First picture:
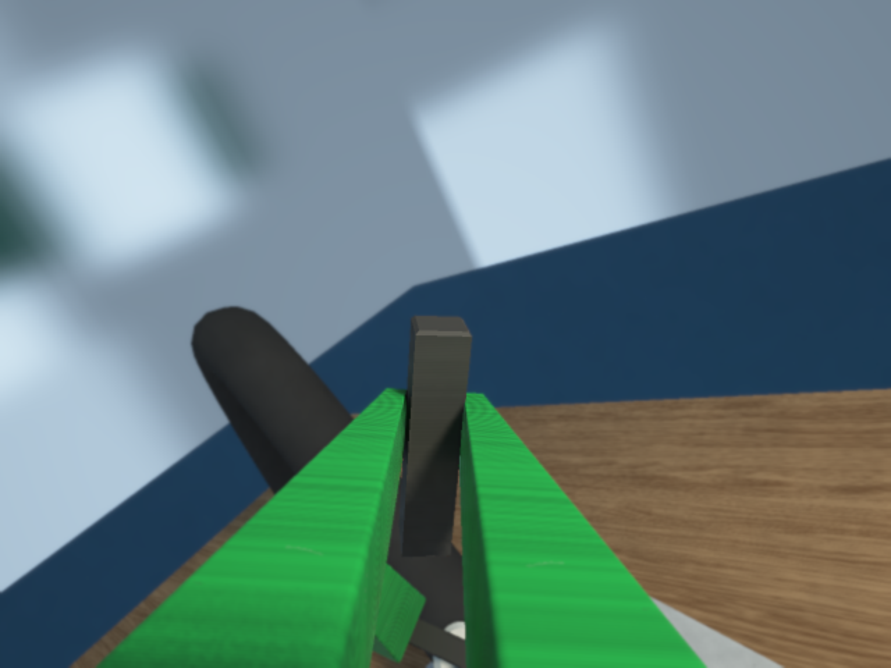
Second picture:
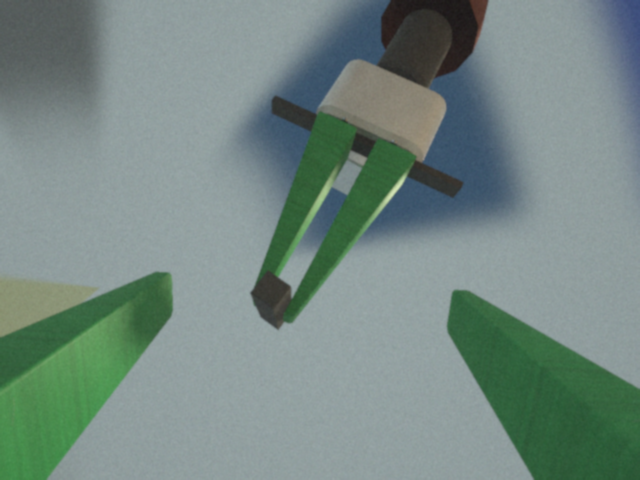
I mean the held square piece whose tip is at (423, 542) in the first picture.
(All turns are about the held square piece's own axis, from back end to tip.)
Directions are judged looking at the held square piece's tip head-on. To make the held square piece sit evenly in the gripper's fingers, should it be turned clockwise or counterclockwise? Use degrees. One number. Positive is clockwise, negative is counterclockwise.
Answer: -8

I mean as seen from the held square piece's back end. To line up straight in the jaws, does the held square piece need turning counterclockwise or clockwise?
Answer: clockwise

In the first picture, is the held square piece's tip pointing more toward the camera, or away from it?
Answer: away
